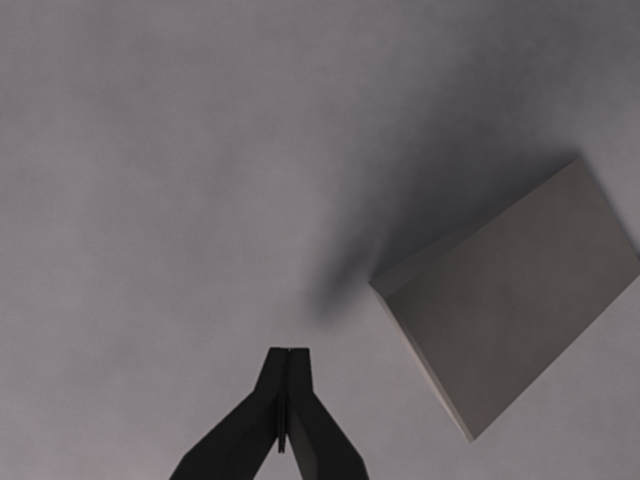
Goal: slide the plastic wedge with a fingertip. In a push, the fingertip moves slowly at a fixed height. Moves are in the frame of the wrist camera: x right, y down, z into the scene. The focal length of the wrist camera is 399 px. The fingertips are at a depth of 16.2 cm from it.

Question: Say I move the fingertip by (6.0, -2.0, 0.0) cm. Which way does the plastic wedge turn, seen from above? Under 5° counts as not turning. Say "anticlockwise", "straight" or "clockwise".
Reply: straight
